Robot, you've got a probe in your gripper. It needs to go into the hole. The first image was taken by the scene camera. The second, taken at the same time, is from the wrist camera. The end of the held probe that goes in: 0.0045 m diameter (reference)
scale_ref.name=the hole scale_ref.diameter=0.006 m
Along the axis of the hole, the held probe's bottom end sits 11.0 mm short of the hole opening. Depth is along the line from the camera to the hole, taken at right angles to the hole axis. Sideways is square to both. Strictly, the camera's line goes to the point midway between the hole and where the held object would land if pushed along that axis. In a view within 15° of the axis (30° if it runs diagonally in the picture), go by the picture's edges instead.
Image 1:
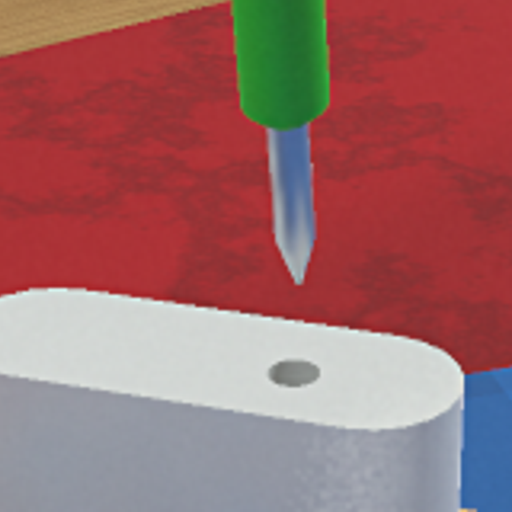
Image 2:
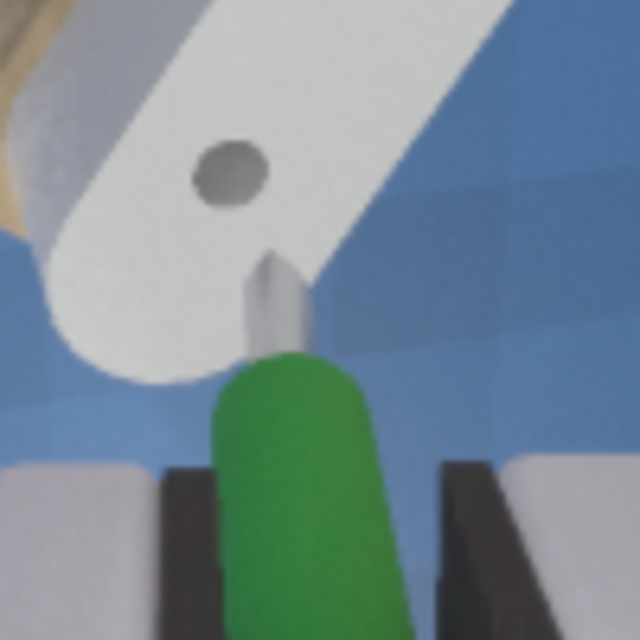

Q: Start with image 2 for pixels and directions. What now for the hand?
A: Swing the probe's rear end 8° right and 13° away from the camera, pivoting on its leading end. Then guide it straight in.
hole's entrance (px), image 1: [293, 373]
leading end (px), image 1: [298, 282]
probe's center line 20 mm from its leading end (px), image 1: [288, 138]
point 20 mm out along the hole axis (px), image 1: [297, 207]
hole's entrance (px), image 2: [231, 174]
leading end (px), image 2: [270, 252]
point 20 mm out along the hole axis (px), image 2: [306, 317]
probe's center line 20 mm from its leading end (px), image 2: [285, 384]
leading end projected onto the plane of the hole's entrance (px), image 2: [231, 178]
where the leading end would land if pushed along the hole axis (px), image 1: [296, 372]
